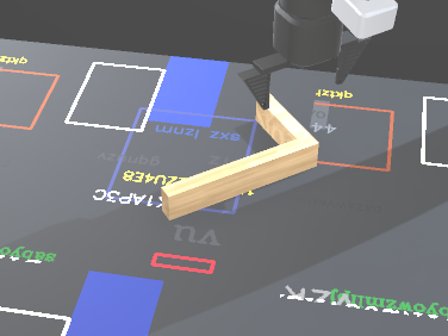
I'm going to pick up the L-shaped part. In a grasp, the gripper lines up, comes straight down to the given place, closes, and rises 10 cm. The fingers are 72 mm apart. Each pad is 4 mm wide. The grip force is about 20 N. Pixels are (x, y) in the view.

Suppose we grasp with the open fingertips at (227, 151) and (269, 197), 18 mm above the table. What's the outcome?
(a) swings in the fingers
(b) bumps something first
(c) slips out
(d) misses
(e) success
e
